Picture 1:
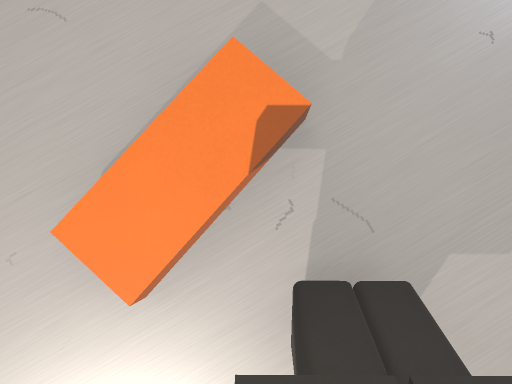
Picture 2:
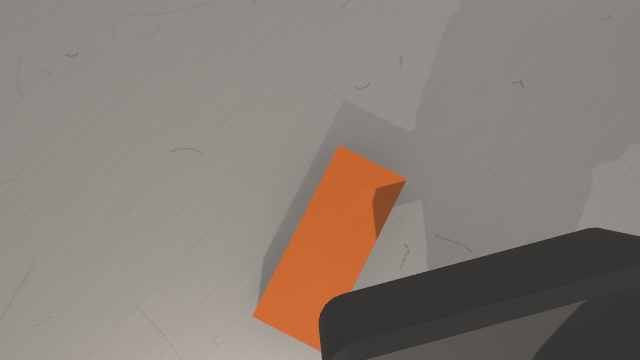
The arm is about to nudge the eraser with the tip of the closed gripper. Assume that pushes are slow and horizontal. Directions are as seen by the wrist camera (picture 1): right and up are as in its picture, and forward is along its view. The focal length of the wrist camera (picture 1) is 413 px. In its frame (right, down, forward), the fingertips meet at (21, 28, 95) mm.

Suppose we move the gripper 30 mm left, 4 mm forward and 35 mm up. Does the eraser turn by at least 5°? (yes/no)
yes

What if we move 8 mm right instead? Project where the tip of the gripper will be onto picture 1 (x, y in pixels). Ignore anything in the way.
(383, 312)
